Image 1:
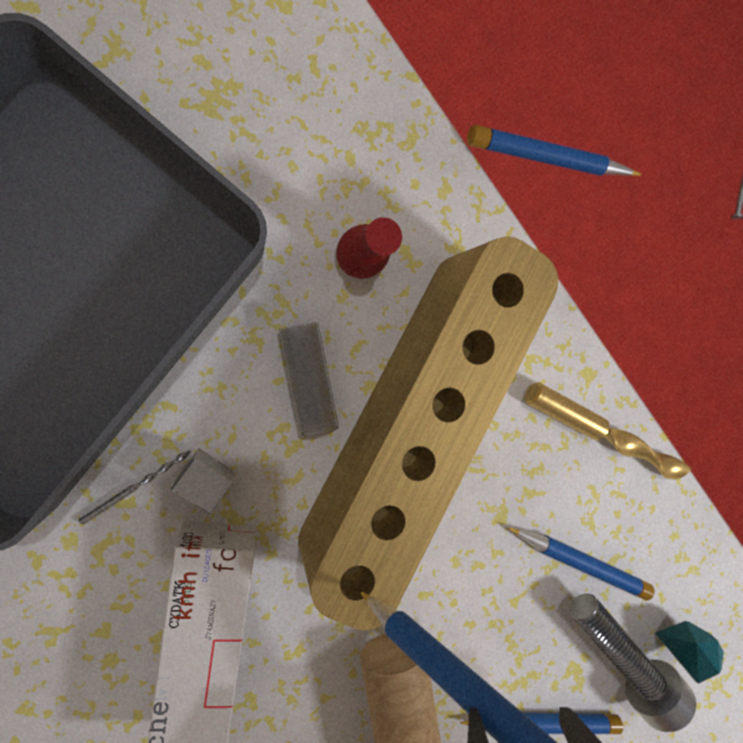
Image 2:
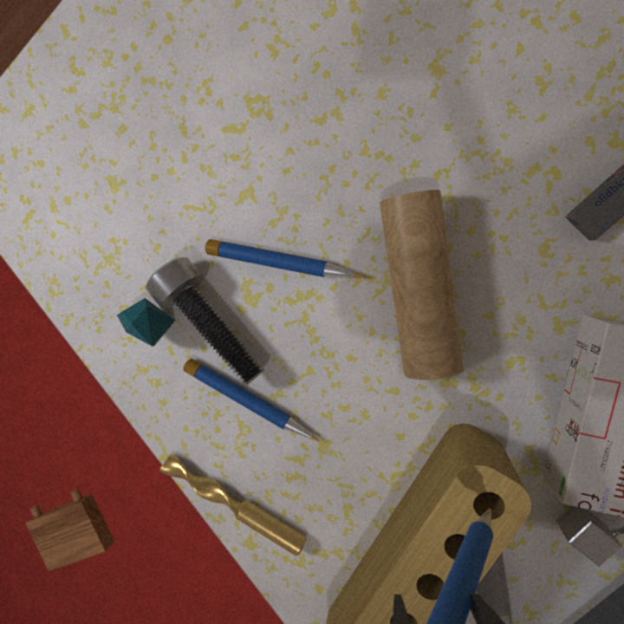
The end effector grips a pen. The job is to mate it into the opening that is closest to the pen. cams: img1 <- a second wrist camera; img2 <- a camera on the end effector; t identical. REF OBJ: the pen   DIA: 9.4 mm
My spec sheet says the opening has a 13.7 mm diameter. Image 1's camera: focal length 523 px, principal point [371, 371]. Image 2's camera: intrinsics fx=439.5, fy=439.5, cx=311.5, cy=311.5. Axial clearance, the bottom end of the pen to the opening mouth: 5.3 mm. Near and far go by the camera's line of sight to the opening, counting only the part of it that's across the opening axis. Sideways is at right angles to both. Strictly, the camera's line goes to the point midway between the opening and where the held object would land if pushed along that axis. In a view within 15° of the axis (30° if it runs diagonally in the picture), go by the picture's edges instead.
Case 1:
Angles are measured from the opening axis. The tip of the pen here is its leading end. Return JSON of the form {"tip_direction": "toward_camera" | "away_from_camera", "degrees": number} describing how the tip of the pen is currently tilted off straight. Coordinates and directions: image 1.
{"tip_direction": "toward_camera", "degrees": 11}
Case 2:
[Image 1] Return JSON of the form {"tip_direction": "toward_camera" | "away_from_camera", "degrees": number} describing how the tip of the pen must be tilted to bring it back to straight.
{"tip_direction": "away_from_camera", "degrees": 11}
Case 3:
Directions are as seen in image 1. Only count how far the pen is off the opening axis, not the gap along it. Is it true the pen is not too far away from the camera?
No
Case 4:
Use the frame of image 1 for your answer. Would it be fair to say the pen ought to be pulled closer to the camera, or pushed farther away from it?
pulled
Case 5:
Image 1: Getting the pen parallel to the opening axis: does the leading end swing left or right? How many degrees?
Right, 16 degrees
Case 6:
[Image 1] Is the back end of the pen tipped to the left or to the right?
right
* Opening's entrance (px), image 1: [357, 583]
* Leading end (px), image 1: [362, 593]
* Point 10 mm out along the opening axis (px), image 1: [363, 595]
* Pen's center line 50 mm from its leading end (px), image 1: [451, 674]
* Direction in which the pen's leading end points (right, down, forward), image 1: [-0.54, -0.12, 0.84]
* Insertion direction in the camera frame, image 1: [-0.23, -0.06, 0.97]
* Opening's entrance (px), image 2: [488, 505]
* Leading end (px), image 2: [490, 509]
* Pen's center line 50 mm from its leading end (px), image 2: [466, 571]
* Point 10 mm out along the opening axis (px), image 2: [493, 518]
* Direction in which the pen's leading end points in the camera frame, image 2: [0.51, -0.05, 0.86]
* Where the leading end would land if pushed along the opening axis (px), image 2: [487, 502]
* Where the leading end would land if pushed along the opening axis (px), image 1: [359, 586]
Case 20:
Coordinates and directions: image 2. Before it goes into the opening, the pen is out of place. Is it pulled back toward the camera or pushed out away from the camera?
Pulled back
